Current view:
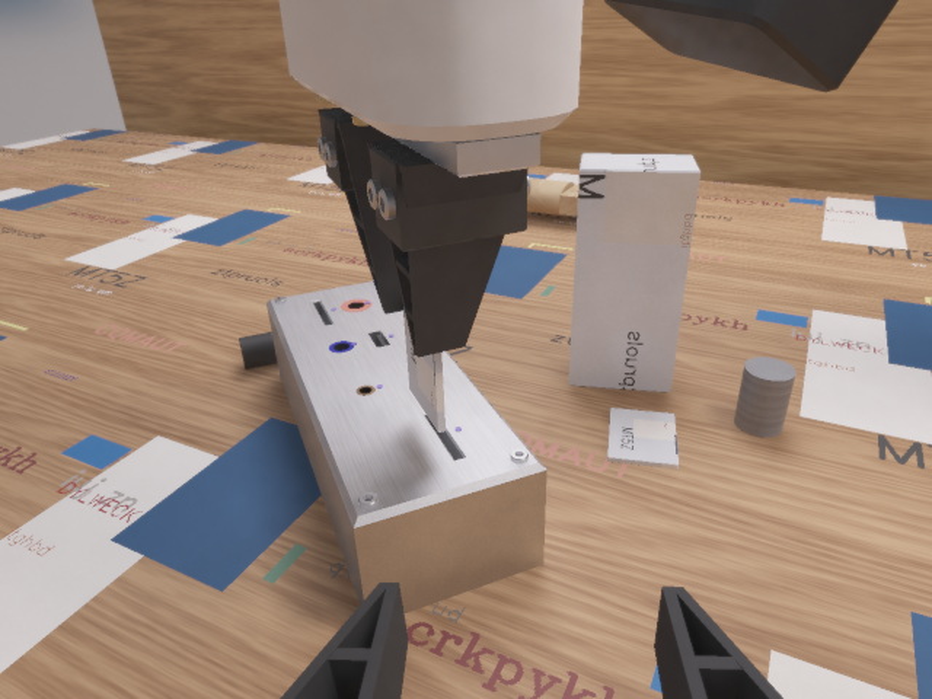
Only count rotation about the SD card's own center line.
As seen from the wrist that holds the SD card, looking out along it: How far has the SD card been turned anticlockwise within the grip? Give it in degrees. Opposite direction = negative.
0
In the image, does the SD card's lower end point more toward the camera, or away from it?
Away
